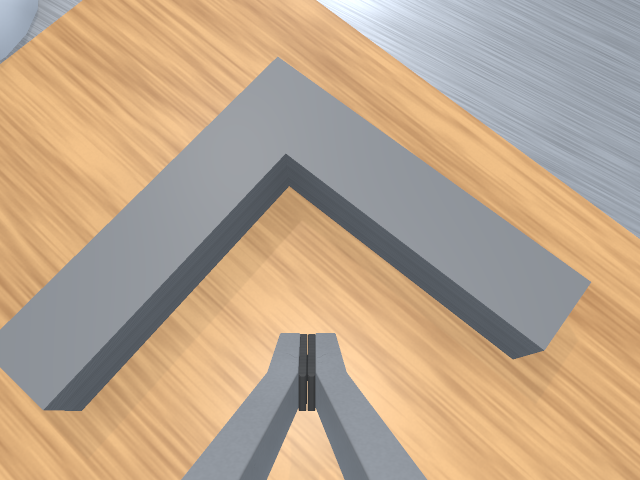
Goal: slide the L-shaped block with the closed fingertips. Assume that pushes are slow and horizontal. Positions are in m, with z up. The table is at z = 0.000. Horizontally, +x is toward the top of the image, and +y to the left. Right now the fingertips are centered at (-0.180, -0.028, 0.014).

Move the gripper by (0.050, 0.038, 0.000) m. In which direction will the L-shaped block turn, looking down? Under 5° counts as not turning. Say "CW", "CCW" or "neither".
CW

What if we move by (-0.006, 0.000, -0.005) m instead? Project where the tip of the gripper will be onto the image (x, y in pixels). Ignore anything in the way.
(307, 371)

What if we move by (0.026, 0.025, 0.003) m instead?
(221, 259)
